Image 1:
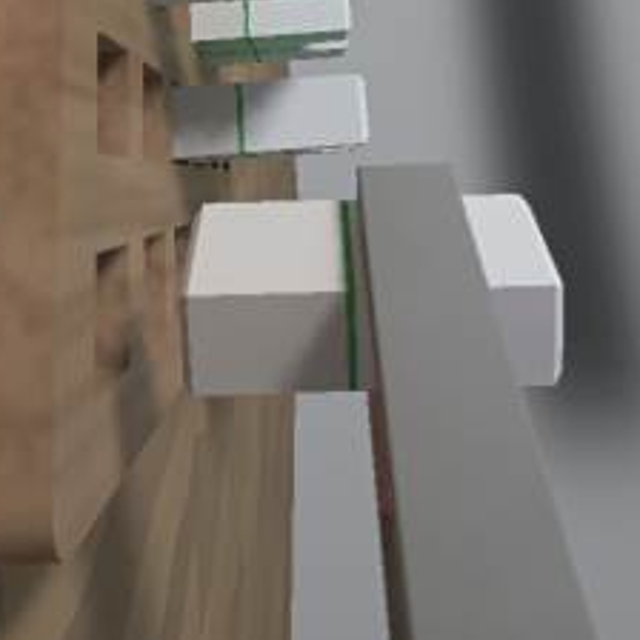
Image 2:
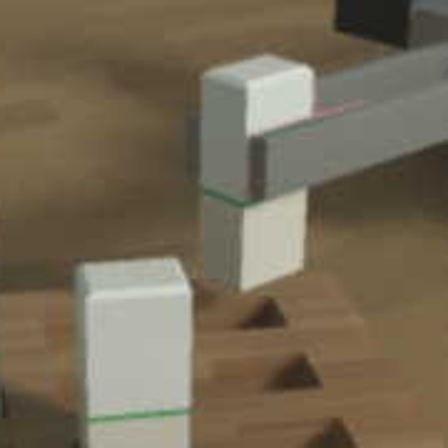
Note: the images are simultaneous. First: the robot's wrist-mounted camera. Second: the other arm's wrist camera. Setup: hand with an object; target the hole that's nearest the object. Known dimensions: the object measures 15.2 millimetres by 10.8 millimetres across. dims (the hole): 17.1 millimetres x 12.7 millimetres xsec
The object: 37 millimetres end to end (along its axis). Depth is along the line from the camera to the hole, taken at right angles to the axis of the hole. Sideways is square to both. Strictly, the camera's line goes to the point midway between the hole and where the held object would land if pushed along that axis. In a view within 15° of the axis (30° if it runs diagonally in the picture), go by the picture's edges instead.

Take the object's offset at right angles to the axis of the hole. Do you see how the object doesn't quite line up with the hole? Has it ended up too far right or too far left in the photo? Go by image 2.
It's ended up too far right.
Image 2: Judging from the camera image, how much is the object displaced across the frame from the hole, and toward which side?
2.5 mm toward the right
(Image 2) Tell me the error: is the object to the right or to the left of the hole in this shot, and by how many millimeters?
To the right, 2.5 millimeters
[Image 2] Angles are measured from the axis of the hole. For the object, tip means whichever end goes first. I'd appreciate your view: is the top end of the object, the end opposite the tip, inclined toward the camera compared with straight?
No
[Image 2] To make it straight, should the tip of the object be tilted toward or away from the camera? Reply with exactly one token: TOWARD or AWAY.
AWAY
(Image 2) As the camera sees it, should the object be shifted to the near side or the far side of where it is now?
the far side
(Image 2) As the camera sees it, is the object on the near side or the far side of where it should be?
the near side
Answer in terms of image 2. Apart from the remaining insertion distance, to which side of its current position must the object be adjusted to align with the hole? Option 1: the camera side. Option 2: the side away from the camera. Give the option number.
2
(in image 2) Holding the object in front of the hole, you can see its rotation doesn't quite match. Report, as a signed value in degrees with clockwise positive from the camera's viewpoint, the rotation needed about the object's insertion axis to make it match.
+31 degrees
